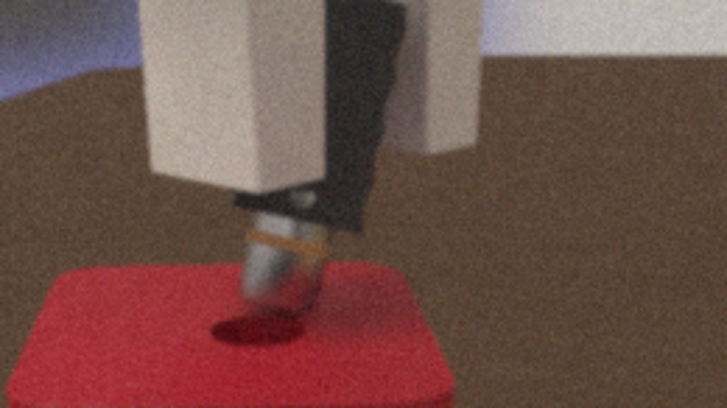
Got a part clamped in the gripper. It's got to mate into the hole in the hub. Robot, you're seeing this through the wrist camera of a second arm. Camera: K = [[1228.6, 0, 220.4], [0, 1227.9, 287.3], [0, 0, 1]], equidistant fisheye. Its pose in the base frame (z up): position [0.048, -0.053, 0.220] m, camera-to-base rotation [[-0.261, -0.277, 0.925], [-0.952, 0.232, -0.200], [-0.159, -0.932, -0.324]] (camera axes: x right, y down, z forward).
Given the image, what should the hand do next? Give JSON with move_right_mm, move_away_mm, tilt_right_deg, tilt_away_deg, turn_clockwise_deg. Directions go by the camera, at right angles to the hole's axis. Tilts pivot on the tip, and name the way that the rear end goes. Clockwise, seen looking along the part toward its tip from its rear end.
{"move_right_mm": -1.8, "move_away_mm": -4.4, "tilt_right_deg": -13, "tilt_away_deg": -13, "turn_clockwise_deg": 0}
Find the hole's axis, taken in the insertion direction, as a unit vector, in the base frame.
[0.00, 0.15, -0.99]
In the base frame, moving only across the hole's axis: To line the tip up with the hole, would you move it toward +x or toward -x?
-x
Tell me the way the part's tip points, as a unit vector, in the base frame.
[-0.15, 0.41, -0.90]
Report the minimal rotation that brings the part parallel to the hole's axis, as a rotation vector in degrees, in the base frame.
[-16, -9, -1]
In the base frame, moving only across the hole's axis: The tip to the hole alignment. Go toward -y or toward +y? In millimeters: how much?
3.0 mm +y
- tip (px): (275, 303)
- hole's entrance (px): (257, 331)
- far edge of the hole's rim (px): (257, 315)
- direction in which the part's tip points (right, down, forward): [-0.21, 0.97, 0.07]
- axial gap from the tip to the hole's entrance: 1.4 mm
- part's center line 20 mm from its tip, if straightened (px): (274, 110)
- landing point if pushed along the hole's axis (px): (275, 316)
